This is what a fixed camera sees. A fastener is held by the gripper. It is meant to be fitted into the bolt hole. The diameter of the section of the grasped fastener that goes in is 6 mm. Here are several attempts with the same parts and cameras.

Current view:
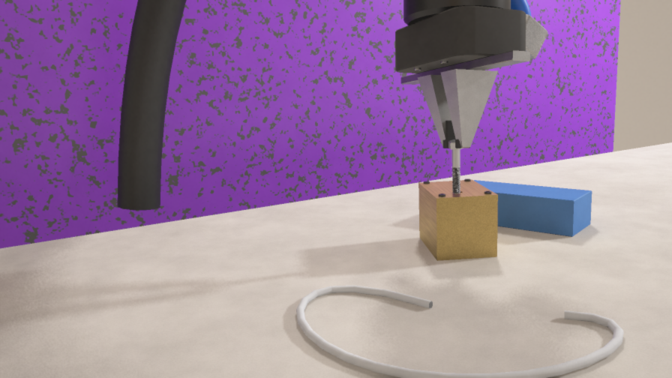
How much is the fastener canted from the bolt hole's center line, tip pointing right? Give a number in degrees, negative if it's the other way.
0

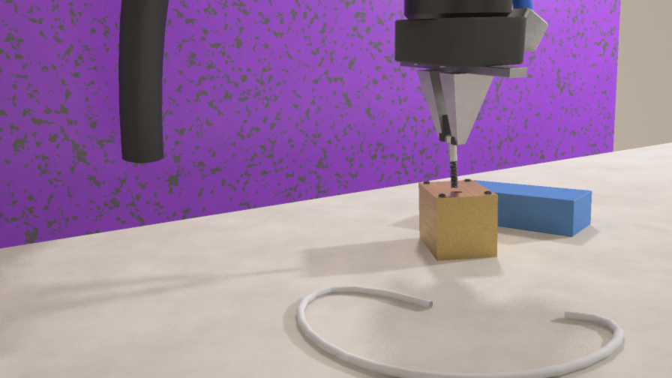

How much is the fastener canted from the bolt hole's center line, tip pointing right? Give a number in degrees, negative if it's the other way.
3

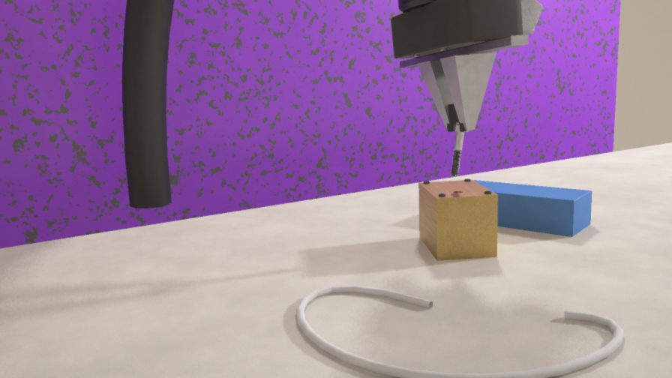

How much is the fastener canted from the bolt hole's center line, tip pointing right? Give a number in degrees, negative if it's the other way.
-8

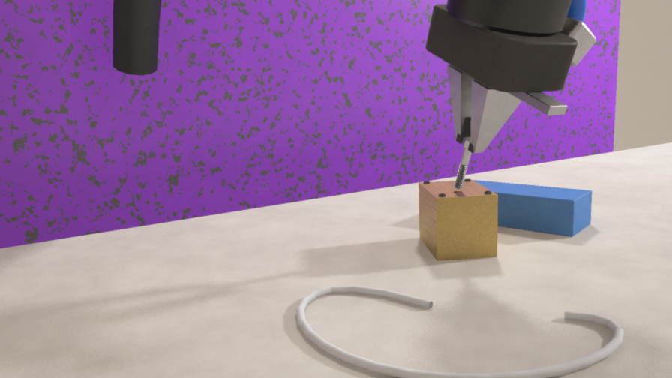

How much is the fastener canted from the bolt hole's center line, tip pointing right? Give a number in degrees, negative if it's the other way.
-13

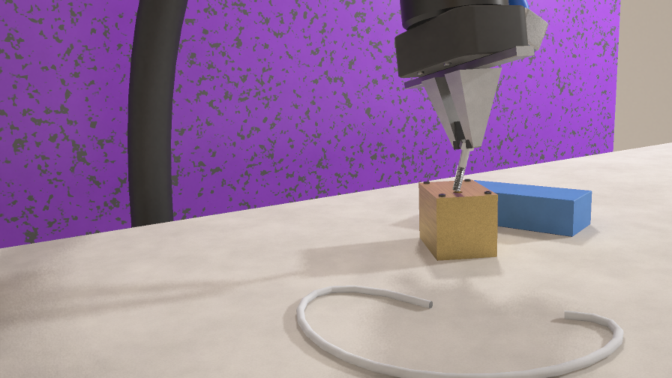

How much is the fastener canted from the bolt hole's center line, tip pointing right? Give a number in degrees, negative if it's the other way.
-12

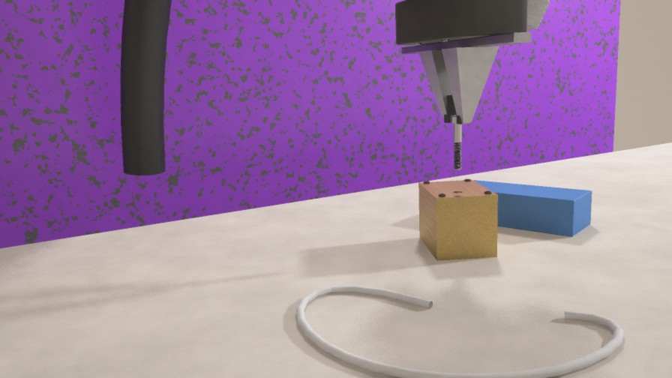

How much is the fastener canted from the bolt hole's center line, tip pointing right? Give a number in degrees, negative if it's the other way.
0

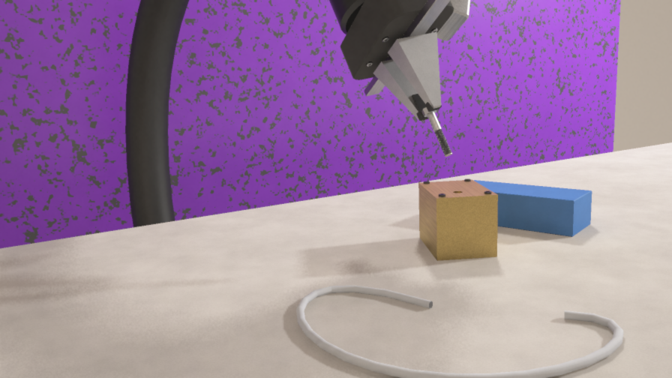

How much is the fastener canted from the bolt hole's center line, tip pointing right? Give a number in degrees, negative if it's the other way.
23

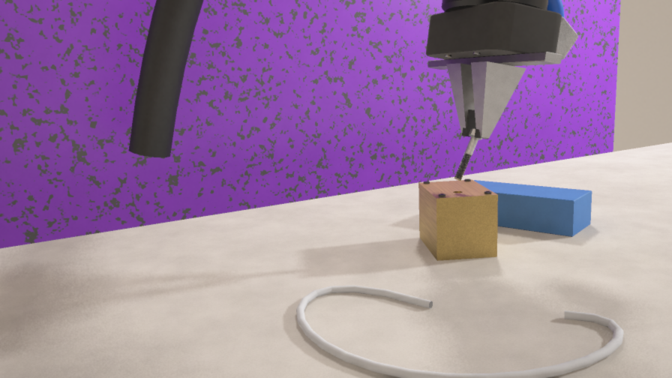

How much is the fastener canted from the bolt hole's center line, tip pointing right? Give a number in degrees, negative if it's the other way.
-22
